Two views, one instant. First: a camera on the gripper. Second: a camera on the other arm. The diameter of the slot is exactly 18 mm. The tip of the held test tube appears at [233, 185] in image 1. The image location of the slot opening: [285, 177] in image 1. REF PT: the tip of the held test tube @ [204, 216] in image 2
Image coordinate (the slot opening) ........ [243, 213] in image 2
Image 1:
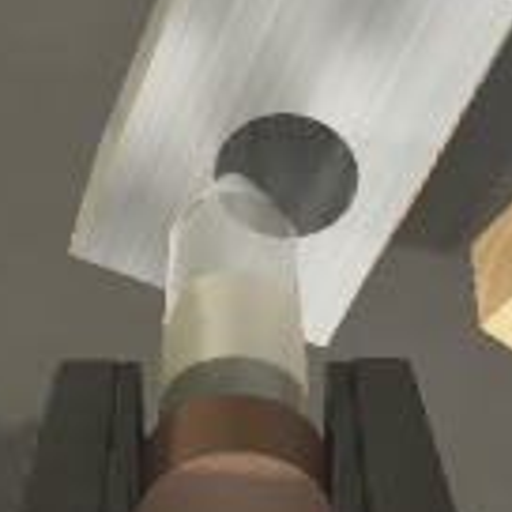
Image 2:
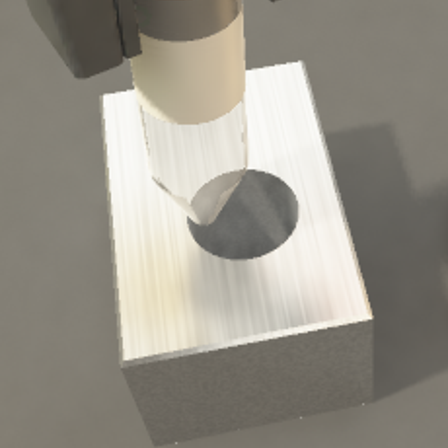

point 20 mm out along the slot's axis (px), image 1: [277, 270]
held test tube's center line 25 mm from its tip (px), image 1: [233, 308]
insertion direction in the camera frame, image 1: [0.07, -0.60, 0.79]
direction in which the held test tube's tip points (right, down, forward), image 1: [-0.01, -0.61, 0.79]
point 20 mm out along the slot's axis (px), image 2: [229, 130]
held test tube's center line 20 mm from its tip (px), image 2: [195, 127]
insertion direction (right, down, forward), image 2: [0.04, 0.63, 0.78]
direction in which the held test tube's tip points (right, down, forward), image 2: [-0.02, 0.66, 0.75]
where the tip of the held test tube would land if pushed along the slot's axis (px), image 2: [206, 228]
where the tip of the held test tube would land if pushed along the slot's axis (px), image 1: [235, 171]
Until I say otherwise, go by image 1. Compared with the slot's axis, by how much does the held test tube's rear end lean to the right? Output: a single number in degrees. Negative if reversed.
4
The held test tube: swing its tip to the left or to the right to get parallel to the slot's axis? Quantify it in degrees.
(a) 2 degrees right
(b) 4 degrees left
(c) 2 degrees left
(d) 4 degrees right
d
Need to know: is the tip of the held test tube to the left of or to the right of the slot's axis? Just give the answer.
left
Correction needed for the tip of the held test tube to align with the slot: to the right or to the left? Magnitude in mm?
6 mm right
